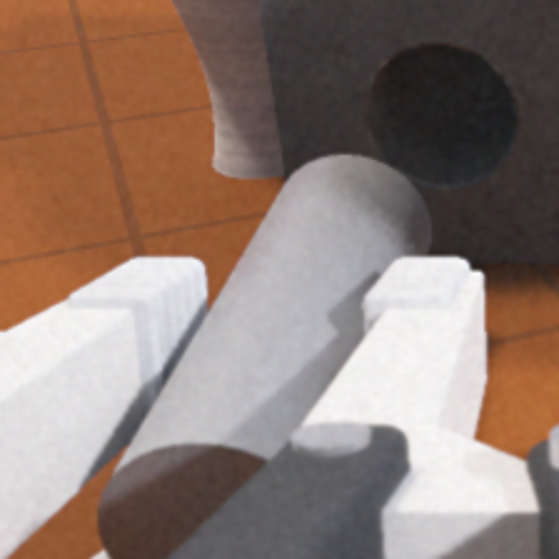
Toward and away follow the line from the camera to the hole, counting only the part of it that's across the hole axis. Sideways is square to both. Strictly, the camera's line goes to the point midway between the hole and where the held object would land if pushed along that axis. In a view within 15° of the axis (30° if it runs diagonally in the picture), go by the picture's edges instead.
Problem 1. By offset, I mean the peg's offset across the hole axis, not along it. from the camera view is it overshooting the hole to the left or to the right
to the left
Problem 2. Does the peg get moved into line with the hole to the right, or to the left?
right
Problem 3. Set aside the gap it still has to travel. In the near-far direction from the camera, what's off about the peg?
It's too far from the camera.
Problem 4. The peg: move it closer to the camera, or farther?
Closer
